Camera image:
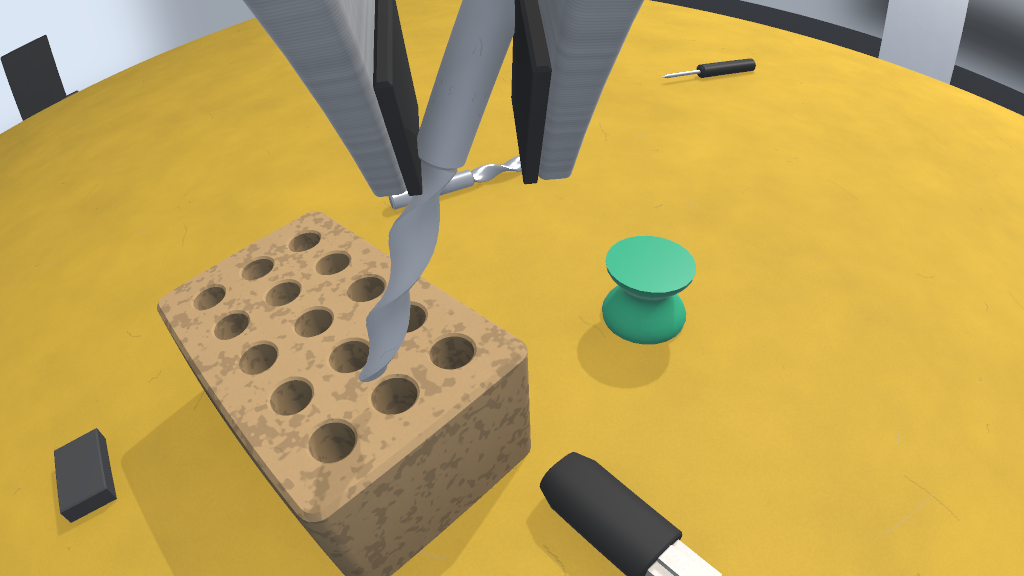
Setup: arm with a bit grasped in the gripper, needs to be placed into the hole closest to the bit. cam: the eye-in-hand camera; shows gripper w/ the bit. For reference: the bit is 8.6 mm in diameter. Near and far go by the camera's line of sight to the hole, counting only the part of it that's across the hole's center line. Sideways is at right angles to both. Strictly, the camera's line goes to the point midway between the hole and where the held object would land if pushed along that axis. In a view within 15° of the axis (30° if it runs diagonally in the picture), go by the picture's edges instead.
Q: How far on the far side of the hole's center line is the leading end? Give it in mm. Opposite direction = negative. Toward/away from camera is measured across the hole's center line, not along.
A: 0
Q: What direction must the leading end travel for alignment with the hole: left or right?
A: Right
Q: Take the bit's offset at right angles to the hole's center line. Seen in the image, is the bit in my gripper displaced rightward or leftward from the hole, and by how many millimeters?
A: Leftward, 3 mm
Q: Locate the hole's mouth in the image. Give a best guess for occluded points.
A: (393, 393)
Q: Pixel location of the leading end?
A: (373, 371)
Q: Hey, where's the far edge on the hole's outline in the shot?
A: (388, 377)
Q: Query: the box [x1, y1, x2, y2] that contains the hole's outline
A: [370, 376, 416, 412]
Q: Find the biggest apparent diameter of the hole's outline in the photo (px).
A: 47 px
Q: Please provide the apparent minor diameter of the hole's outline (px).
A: 36 px
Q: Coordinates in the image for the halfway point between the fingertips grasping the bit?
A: (468, 144)
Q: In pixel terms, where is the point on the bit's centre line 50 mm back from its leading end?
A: (434, 171)
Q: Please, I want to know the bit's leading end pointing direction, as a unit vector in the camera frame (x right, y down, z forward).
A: [-0.34, 0.74, 0.58]
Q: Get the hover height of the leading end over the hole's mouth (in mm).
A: 10 mm
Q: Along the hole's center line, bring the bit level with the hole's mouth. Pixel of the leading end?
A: (382, 398)
